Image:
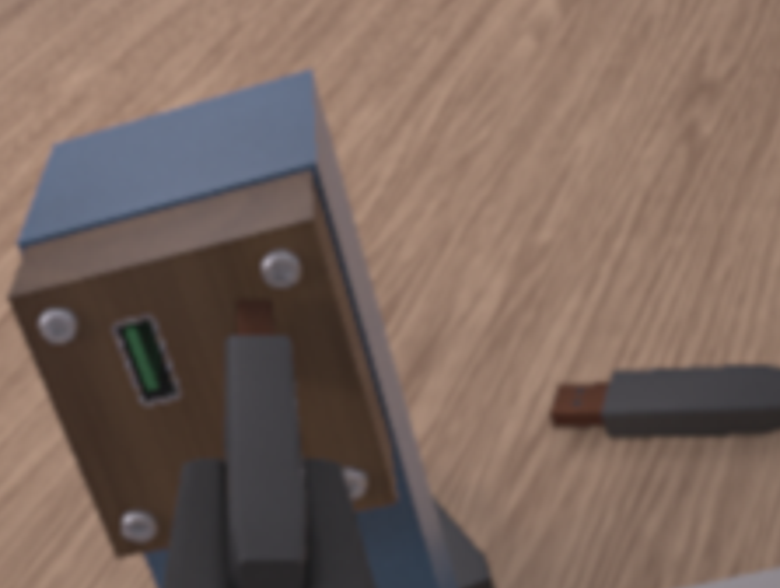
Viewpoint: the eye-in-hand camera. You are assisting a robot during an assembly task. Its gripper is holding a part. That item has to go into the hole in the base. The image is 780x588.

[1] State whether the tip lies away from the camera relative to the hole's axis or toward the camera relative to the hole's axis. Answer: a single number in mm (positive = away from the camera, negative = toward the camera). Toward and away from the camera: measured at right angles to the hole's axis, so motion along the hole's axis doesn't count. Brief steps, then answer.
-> Tip at x=253, y=337, hole at x=147, y=360
Gap along the axis ≈ 2.2 mm
Pushed straight in, it lands at x=253, y=328
Its miss has a component of 42.8 px toward the camera
Scale that way ≈ 6.54 px/mm
Offset = 42.8 / 6.54 = 6.5 mm
Answer: -6.5
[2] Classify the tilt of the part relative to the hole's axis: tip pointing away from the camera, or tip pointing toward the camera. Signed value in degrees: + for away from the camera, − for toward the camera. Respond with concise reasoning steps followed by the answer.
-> If it were straight, the part would be seen about 30° from end-on
It's seen about 34° from end-on
Its tail end leans 34 - 30 = 4° away from the camera, so its tip points toward the camera
Answer: -4
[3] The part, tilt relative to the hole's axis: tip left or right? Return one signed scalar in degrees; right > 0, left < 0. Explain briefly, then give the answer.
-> Tip at x=253, y=337
30 mm back along its center line: x=262, y=489
If it were straight, that would be at x=248, y=472
The difference has a component of 16.4 px right
At about 9.1 px/mm, that's 16.4 / 9.1 = 1.8 mm
Its tail end leans asin(1.8 / 30) = 3° that way, so its tip points left
Answer: -3
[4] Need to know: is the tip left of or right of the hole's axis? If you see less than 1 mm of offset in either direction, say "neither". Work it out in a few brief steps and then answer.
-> Tip at x=253, y=337, hole at x=147, y=360
Gap along the axis ≈ 2.2 mm
Pushed straight in, it lands at x=253, y=328
Its miss has a component of 102.7 px right
Scale that way ≈ 7.61 px/mm
Offset = 102.7 / 7.61 = 13.5 mm
Answer: Right
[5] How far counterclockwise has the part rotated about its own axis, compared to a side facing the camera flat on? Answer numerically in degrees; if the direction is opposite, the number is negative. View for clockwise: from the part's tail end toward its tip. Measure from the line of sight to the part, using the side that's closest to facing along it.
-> -4
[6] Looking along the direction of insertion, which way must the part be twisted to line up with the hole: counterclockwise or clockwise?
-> counterclockwise
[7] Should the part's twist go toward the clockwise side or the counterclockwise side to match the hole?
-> counterclockwise
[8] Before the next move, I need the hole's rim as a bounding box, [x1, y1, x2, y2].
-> [114, 317, 179, 403]
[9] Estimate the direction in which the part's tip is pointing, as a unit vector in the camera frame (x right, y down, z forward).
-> [0.08, -0.57, 0.81]
